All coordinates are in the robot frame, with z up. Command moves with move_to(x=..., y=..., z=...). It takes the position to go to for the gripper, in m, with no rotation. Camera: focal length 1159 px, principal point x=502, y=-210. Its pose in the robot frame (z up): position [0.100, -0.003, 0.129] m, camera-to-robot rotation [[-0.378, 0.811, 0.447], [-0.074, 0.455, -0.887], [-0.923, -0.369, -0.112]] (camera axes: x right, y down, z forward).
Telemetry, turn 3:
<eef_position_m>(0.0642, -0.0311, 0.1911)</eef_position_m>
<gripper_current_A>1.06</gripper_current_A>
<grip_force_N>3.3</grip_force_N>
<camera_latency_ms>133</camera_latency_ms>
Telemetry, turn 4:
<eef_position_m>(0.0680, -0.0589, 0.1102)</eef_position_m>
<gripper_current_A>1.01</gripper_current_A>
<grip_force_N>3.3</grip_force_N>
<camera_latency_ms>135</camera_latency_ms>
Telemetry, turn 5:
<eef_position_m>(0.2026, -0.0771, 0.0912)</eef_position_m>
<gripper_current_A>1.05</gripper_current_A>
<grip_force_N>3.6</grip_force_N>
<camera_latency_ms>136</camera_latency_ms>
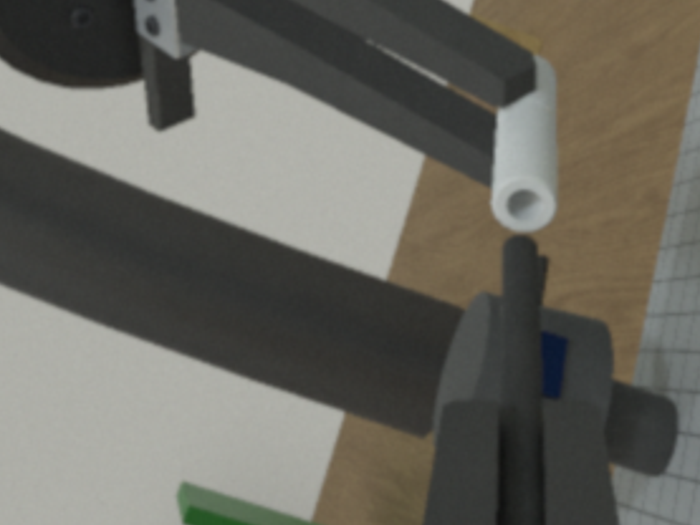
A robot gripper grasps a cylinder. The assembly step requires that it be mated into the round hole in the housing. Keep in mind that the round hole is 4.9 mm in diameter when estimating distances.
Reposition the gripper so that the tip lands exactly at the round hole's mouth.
move_to(x=0.2056, y=-0.0872, z=0.0900)
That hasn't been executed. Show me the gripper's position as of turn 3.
(0.0642, -0.0311, 0.1911)
